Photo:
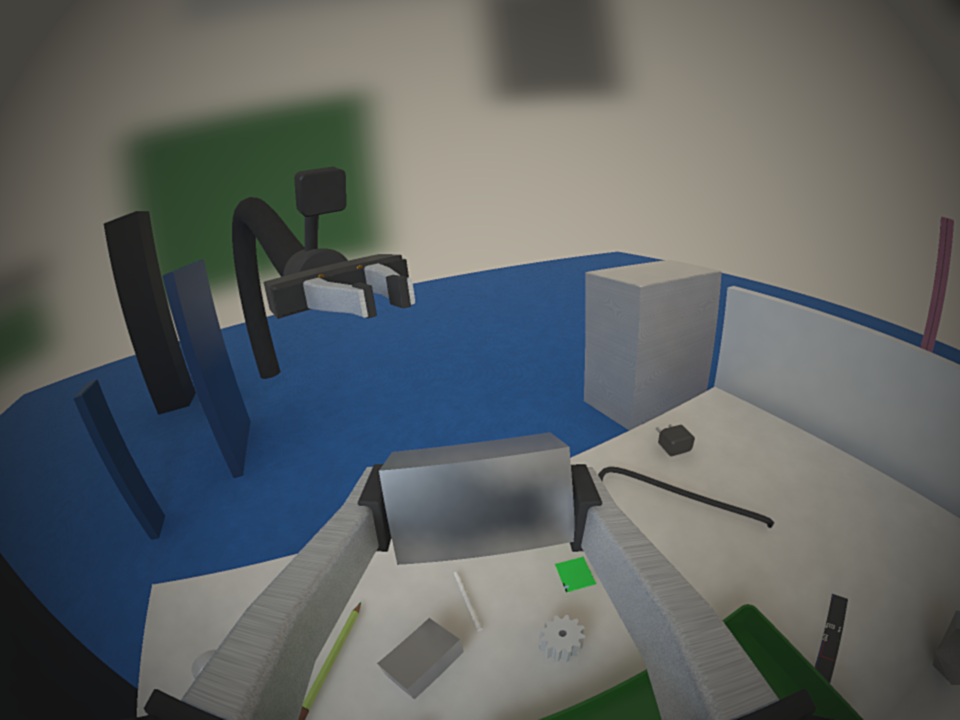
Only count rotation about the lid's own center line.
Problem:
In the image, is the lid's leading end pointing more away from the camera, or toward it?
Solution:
Away

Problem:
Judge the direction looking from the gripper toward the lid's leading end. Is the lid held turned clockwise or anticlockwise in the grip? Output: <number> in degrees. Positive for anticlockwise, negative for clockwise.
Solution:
7

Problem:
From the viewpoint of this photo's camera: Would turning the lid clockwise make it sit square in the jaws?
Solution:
Yes

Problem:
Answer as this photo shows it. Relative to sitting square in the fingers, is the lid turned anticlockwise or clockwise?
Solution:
Anticlockwise

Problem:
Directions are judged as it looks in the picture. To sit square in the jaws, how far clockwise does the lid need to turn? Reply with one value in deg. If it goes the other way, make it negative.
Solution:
7
